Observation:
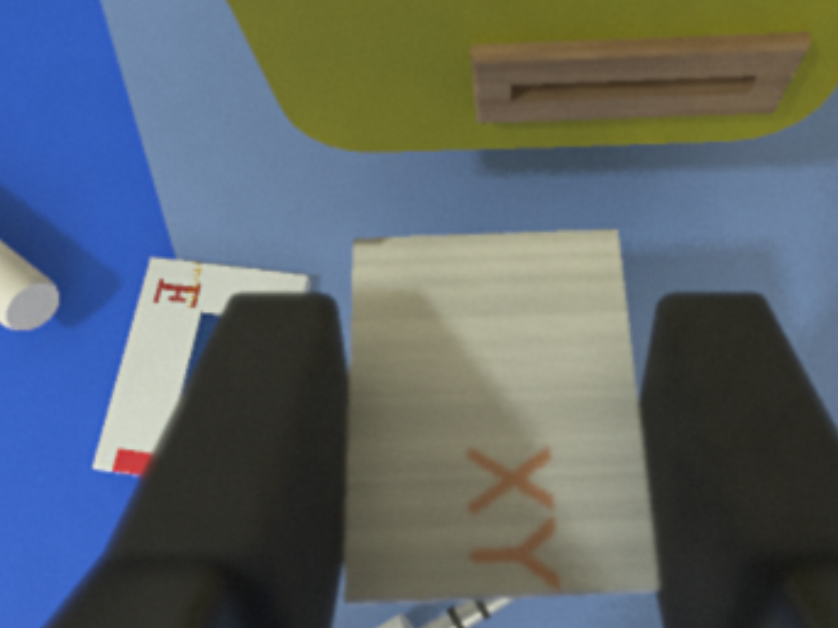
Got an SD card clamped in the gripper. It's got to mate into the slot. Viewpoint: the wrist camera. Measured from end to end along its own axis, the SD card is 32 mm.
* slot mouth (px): (631, 89)
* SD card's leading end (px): (485, 238)
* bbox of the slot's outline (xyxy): [510, 75, 757, 101]
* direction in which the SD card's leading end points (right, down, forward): [-0.04, -0.94, 0.34]
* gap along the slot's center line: 18.2 mm
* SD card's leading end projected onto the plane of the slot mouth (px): (484, 70)
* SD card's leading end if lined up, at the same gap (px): (641, 252)

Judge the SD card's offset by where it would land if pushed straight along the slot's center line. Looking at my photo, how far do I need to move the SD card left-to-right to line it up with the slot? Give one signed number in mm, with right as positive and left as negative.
+14.5 mm

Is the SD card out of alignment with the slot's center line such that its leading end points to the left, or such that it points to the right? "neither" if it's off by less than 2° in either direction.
left

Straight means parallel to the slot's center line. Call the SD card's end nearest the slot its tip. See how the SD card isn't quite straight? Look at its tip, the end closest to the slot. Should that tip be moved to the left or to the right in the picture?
Right

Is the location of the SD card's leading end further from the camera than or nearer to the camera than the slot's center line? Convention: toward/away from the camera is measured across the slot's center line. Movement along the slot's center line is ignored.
nearer

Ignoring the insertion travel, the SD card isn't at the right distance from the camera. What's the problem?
It's too close to the camera.

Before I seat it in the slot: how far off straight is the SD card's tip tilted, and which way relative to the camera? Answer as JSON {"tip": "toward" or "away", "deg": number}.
{"tip": "away", "deg": 5}

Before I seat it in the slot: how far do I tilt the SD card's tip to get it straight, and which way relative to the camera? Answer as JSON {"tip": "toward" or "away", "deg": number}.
{"tip": "toward", "deg": 5}

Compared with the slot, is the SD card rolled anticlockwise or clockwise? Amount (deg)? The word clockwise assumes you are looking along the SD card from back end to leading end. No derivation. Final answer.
clockwise, 3°

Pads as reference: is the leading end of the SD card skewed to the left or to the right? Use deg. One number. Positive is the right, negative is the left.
-2
